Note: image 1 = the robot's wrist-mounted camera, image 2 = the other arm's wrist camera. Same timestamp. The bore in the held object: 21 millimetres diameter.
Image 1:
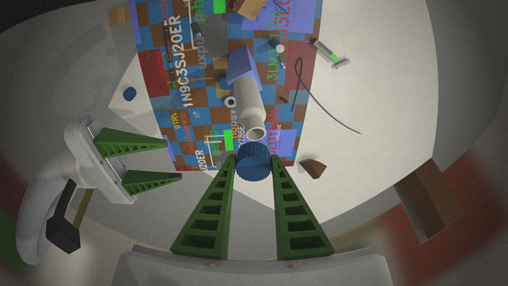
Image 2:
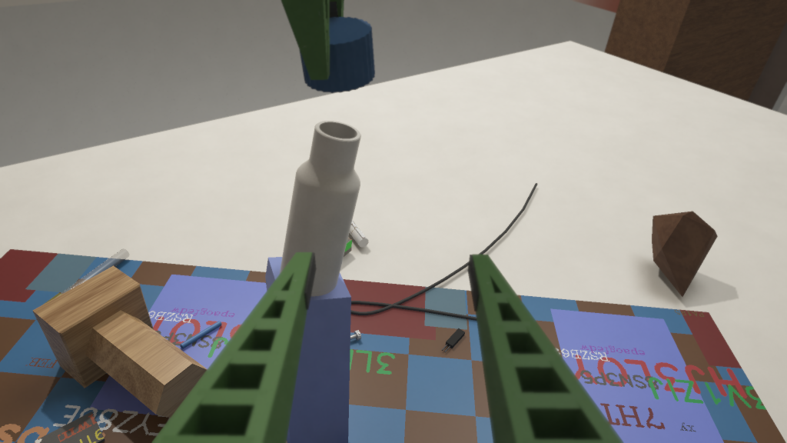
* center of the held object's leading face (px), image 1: (253, 154)
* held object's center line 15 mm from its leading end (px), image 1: (253, 167)
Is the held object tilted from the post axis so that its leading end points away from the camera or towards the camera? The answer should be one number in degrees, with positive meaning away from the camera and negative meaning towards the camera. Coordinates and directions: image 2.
9
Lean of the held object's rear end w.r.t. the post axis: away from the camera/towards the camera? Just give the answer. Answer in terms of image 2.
towards
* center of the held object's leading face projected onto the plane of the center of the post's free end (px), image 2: (328, 133)
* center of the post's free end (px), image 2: (338, 130)
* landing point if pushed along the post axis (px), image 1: (249, 132)
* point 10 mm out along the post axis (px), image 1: (257, 143)
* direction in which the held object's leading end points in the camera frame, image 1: [0.01, -0.59, 0.81]
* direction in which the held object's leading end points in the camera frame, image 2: [0.04, 0.76, 0.65]
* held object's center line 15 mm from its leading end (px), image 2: (335, 37)
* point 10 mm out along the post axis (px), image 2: (343, 107)
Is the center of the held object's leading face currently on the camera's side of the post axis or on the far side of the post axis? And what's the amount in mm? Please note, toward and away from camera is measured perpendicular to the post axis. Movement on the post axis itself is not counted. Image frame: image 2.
camera's side, 6 mm
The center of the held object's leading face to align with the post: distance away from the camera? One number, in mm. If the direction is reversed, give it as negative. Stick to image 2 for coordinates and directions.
6
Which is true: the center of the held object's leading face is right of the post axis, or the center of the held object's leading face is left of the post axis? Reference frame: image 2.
left
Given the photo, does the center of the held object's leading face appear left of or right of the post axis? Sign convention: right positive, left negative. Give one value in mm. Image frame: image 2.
-4
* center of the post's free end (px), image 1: (255, 134)
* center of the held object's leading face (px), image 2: (339, 76)
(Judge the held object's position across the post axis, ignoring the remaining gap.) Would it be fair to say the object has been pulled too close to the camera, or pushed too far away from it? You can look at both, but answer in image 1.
pulled
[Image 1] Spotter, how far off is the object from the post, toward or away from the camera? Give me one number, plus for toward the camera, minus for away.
+4 mm
